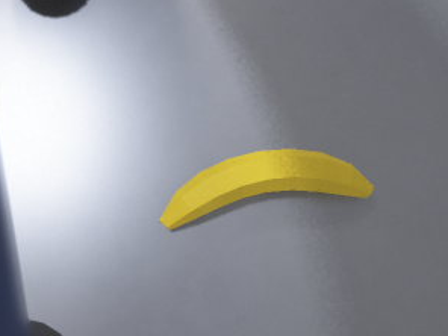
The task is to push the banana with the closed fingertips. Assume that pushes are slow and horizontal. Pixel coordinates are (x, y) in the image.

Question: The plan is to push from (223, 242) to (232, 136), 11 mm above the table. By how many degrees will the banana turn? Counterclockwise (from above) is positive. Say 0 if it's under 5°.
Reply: -51
